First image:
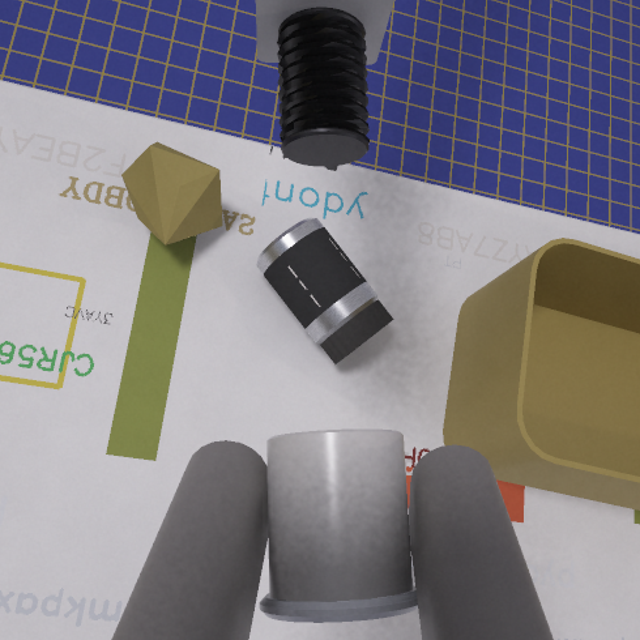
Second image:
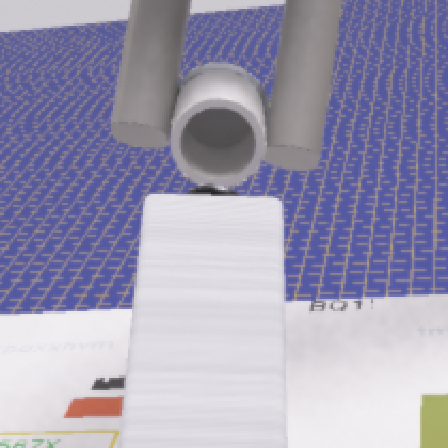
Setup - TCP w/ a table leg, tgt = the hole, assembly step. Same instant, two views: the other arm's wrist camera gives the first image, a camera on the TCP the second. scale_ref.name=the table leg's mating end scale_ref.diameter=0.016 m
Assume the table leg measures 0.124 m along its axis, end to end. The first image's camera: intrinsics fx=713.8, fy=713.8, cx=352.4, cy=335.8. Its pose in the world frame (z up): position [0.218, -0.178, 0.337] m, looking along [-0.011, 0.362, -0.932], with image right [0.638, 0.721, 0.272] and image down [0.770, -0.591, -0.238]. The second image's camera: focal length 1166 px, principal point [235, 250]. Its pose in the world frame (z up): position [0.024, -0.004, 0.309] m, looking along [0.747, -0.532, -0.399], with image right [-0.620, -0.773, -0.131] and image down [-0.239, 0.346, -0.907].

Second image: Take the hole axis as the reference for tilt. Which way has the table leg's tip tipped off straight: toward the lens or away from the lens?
Away from the lens, by 5.6°.
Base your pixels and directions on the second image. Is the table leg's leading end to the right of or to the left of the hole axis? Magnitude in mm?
0 mm
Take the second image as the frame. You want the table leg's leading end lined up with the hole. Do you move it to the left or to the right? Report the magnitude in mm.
0 mm
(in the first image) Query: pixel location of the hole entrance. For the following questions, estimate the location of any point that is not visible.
[335, 436]
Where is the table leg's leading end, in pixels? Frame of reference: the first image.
[325, 151]
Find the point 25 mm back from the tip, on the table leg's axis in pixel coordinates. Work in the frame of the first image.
[320, 17]
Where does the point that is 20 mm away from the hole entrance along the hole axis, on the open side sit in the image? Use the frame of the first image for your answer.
[330, 314]
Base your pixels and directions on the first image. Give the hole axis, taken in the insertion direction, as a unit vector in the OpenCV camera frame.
[0.05, 0.97, -0.22]
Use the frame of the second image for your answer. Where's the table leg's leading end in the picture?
[213, 224]
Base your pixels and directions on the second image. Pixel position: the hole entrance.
[218, 143]
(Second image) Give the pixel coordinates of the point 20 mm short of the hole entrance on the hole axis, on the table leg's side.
[216, 173]
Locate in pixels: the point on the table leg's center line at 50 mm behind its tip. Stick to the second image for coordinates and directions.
[209, 321]
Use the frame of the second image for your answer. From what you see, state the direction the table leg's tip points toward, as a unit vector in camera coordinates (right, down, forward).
[-0.01, -0.30, 0.95]
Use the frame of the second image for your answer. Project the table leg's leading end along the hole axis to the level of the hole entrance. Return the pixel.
[216, 142]
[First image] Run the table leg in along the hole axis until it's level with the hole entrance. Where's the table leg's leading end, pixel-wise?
[337, 435]
